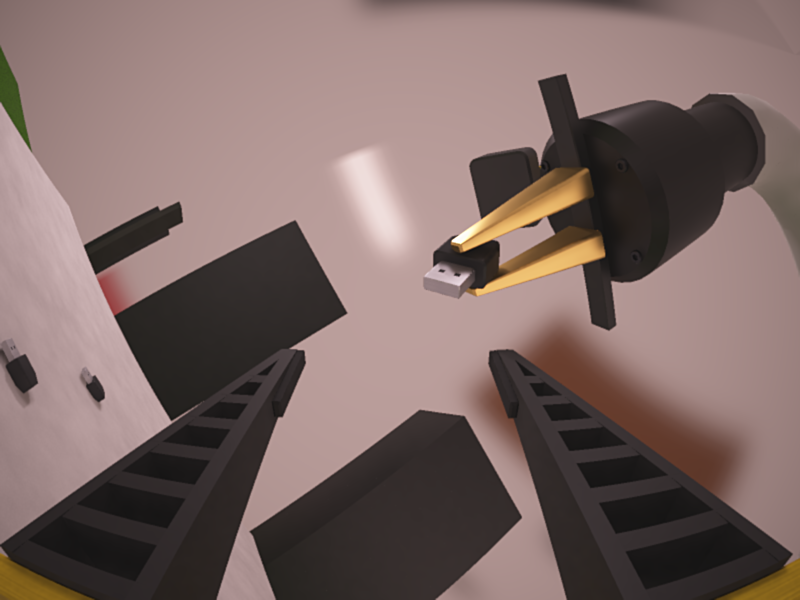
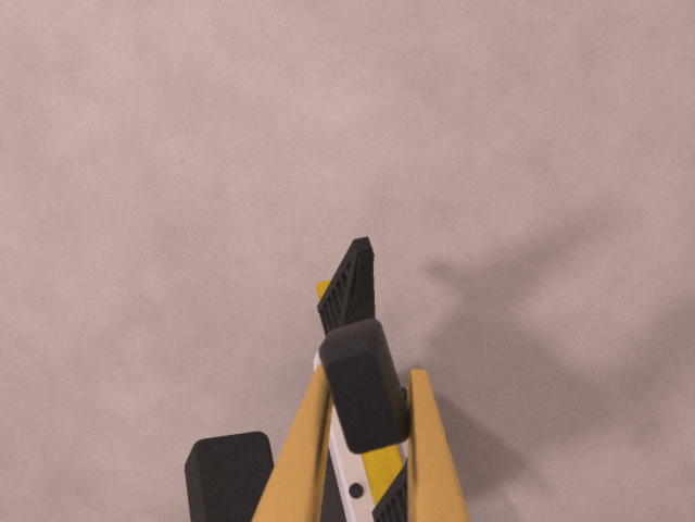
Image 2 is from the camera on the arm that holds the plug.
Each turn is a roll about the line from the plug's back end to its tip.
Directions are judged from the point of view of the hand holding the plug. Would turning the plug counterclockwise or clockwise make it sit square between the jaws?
Clockwise
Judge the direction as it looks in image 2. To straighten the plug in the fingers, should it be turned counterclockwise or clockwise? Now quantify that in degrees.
Clockwise, 20°
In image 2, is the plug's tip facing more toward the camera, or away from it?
Away
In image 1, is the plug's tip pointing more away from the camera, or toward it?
Toward
